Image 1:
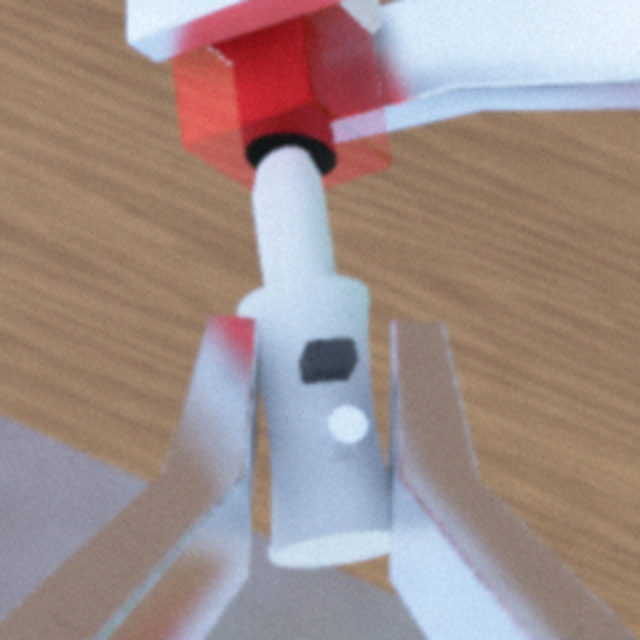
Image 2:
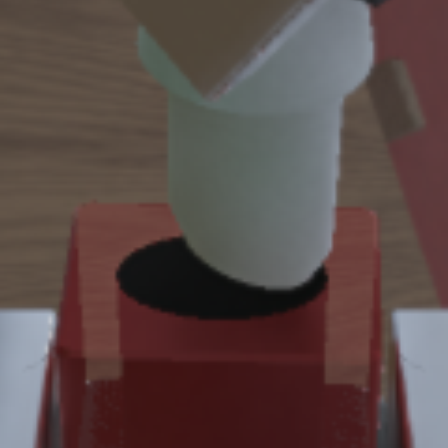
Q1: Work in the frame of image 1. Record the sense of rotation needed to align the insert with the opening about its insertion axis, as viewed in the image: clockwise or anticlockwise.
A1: anticlockwise

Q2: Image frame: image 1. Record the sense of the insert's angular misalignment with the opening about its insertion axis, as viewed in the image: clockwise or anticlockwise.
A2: clockwise

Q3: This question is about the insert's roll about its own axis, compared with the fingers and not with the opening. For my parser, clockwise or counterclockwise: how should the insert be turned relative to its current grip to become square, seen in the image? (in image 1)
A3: counterclockwise

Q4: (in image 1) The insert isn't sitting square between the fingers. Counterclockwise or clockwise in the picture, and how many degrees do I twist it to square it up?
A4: Counterclockwise, 9°

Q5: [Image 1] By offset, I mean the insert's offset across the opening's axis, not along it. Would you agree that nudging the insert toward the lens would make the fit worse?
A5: Yes

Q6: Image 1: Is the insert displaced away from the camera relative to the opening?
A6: No

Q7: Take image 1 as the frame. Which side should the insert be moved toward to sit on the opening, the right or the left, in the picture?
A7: right

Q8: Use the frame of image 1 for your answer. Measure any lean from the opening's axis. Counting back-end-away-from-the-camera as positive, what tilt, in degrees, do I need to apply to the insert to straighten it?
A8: 2 degrees

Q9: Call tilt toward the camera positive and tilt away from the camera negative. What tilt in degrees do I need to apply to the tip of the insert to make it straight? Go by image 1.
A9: +2°
